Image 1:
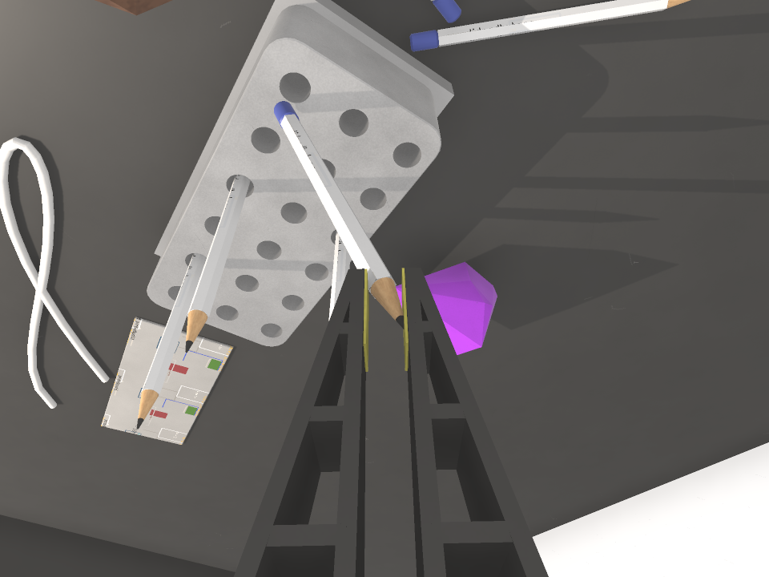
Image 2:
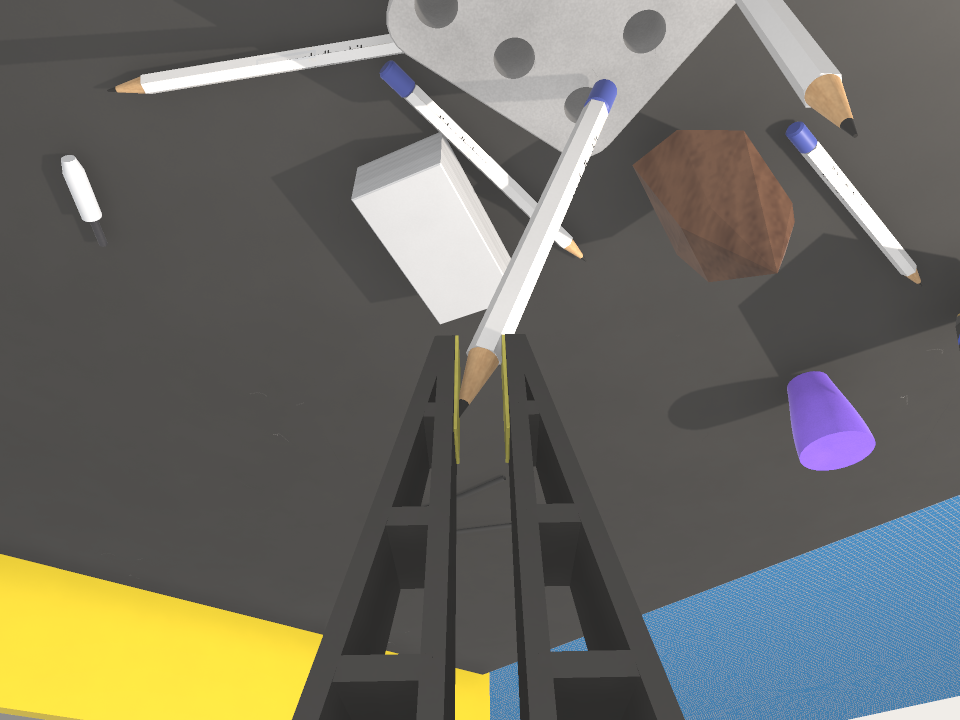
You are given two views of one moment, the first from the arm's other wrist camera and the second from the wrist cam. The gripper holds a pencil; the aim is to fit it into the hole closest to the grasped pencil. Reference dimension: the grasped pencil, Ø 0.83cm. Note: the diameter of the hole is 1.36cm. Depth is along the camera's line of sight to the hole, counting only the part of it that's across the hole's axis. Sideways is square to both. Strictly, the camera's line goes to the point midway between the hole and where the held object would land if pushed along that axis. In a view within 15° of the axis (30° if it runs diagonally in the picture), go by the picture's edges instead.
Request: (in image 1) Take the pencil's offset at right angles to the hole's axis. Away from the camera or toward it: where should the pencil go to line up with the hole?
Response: Toward it

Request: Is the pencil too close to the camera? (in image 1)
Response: No.

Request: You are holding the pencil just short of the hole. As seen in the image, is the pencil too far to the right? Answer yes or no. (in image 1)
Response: No

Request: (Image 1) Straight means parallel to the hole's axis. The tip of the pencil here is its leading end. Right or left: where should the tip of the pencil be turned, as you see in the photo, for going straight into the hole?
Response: right

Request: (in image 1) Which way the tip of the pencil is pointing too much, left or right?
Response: It points too much to the left.

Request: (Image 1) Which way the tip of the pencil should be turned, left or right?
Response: It should be turned to the right.

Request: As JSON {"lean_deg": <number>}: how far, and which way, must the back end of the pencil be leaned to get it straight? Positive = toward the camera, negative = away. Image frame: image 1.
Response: {"lean_deg": -9}

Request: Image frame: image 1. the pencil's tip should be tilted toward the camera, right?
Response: yes
